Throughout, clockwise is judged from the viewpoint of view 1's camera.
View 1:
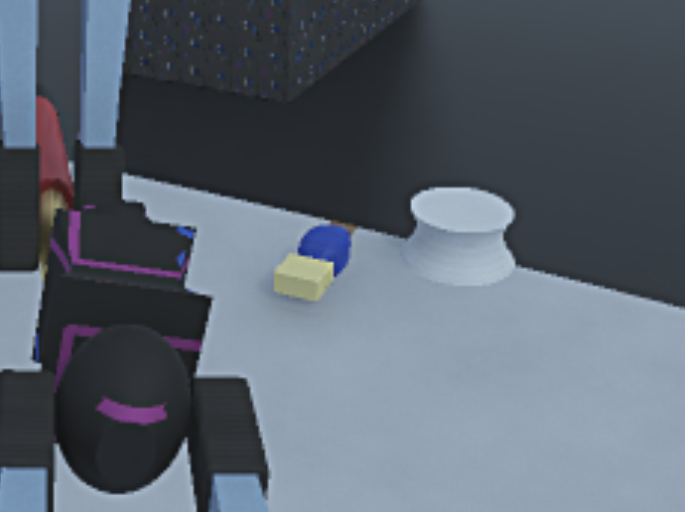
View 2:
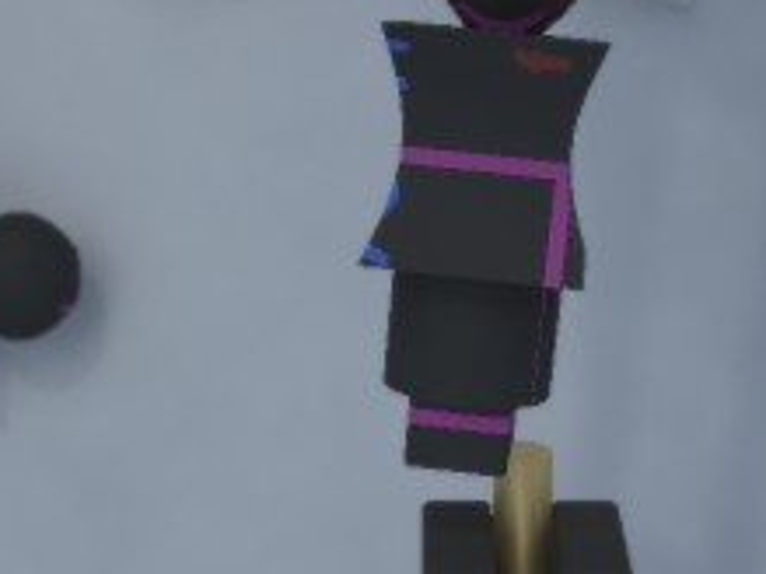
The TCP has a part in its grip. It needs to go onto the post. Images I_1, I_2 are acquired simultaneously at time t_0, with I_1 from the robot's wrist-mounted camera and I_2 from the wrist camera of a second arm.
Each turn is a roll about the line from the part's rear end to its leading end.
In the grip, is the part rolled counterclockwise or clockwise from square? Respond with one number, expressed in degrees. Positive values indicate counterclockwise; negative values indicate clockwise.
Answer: -6
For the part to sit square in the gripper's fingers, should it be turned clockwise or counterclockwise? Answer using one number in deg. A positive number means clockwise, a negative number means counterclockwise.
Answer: -6
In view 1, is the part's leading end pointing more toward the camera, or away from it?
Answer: Away
